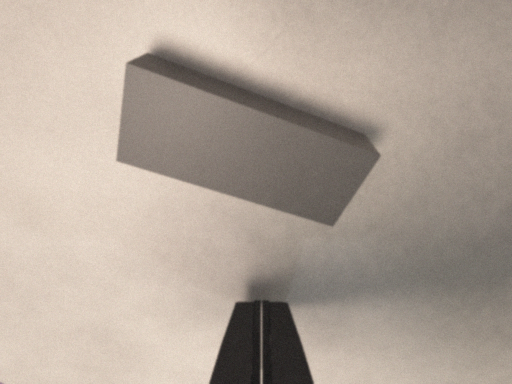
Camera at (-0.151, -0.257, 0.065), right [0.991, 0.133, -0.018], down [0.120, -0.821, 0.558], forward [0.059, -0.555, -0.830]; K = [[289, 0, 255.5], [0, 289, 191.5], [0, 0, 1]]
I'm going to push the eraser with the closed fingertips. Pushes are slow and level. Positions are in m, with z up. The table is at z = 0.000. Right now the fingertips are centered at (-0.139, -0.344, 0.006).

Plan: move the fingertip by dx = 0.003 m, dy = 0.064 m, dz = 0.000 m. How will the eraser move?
It slides, and turns counterclockwise by about 45° (seen from above).

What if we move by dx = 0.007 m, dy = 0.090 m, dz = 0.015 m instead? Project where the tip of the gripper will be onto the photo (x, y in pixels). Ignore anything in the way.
(419, 2)

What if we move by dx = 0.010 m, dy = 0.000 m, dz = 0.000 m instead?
(291, 313)

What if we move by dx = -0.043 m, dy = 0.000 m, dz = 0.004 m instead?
(130, 308)

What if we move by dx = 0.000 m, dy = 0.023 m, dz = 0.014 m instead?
(274, 306)
